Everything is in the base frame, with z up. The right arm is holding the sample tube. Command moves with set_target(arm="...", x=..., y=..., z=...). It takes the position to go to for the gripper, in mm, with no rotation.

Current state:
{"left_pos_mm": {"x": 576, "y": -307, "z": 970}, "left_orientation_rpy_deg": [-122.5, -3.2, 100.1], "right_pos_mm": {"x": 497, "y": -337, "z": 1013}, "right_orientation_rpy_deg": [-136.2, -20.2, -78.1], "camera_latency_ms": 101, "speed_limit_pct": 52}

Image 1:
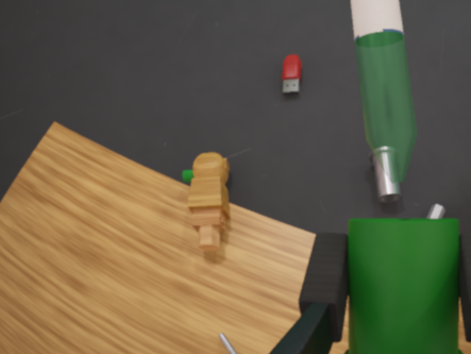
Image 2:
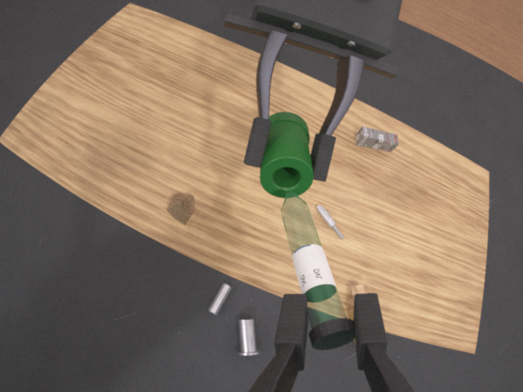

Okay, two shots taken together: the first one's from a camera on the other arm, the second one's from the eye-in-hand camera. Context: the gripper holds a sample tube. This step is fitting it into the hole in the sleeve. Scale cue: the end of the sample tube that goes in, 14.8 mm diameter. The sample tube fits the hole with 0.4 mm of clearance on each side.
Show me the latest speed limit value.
52%

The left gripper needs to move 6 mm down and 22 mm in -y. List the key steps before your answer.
Now at {"x": 576, "y": -307, "z": 970}
Move by {"x": 0, "y": -22, "z": -6}
x: 576 + 0 = 576
y: -307 - 22 = -329
z: 970 - 6 = 964
=> set_target(arm="left", x=576, y=-329, z=964)
